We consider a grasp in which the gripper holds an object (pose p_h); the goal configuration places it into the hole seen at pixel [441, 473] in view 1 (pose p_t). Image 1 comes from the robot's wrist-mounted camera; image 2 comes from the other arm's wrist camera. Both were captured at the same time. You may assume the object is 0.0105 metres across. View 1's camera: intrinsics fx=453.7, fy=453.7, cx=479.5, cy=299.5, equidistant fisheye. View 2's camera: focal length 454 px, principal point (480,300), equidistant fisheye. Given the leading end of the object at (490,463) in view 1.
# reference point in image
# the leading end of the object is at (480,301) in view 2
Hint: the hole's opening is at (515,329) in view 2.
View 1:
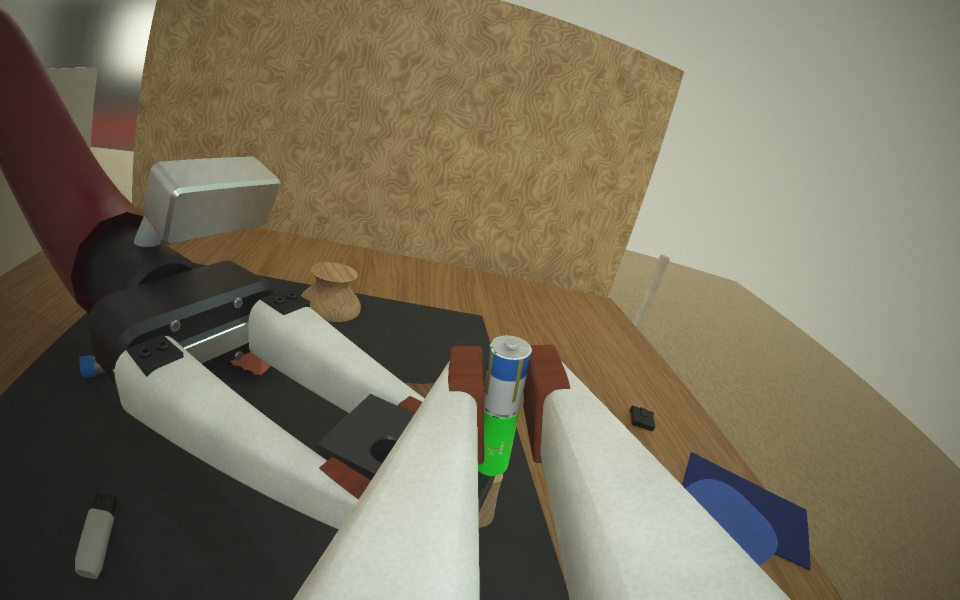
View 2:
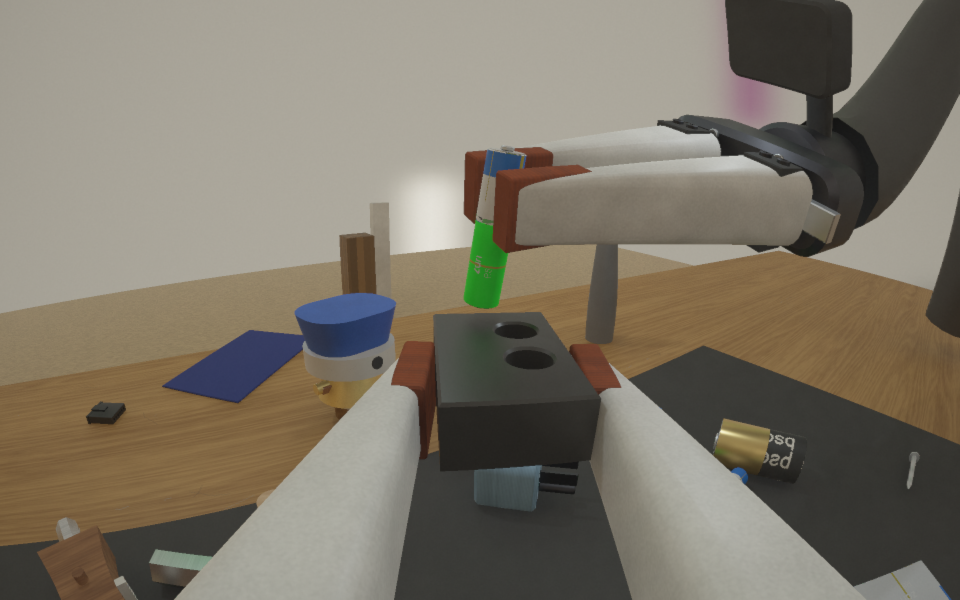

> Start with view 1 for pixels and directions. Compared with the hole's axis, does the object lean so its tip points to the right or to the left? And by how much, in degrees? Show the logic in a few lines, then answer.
Tip at (490,463)
30 mm back along its center line: (503,389)
If it were straight, that would be at (517,385)
The difference has a component of 12.9 px to the left
At about 3.73 px/mm, that's 12.9 / 3.73 = 3.5 mm
Its tail end leans asin(3.5 / 30) = 7° that way, so its tip points to the right
Answer: Right, 7°

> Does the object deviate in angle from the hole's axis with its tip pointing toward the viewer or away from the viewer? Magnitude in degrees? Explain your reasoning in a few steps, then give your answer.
Tip at (490,463)
30 mm back along its center line: (503,389)
If it were straight, that would be at (517,385)
The difference has a component of 6.6 px toward the viewer
At about 1.98 px/mm, that's 6.6 / 1.98 = 3.3 mm
Its tail end leans asin(3.3 / 30) = 6° that way, so its tip points away from the viewer
Answer: Away, 6°

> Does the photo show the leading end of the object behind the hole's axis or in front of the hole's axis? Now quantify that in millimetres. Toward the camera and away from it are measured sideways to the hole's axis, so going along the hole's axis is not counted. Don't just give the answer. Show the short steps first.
View 1: tip at (490,463), hole at (441,473)
View 2: tip at (480,301), hole at (515,329)
Let g be the gap along the axis, d the offset away from view 1's camera, and s the offset to the right in view 1
s ≈ 13.4 mm
In view 1 it looks 6.7 mm out along the axis: 0.71 g + 0.7 d - 0.05 s = 6.7
In view 2 it looks 7.6 mm out along the axis: 0.93 g - 0.13 d + 0.35 s = 7.6
Solving: g = 4.0 mm, d = 6.4 mm
Answer: Behind, 6.4 mm
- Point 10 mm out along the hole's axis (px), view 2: (517,294)
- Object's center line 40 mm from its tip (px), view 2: (504,165)
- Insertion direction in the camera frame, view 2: [-0.02, 0.95, 0.31]
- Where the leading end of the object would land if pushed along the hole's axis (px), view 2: (480,314)
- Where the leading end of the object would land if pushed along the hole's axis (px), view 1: (487,472)
